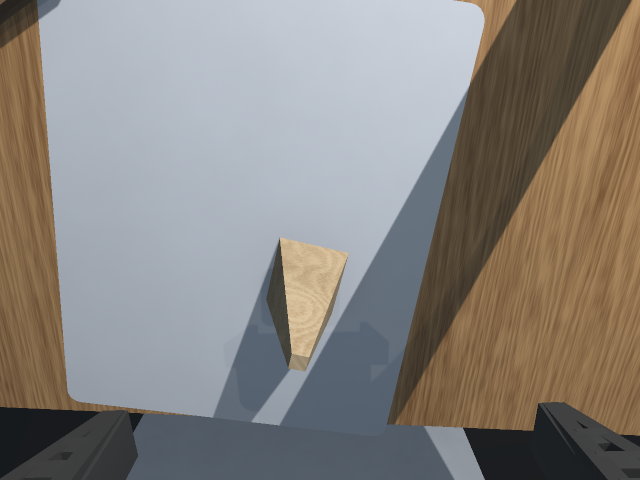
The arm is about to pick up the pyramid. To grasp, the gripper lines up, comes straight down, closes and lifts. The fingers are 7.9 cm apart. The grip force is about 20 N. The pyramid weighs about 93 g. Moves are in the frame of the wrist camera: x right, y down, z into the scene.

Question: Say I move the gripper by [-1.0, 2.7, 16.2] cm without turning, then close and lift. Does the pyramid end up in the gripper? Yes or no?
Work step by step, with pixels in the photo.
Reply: Open fingertips: [241, 349] and [374, 346]
Their height above the table: 10.3 cm
Way in: clear.
The fingers overlap it by 1.4 cm from their tips.
Width at the pads: 1.9 cm
Once gripped, the pads press on it about 10° from head-on.
Weight: about 93 g
Center of mass: [304, 295], 0.1 cm horizontally from the middle of where it's gripped
The pads can hold that.
Answer: Yes

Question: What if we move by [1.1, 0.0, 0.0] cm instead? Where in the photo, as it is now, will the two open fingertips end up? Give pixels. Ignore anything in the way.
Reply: [187, 433] and [588, 426]

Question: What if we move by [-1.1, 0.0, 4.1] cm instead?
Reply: [159, 368] and [424, 363]
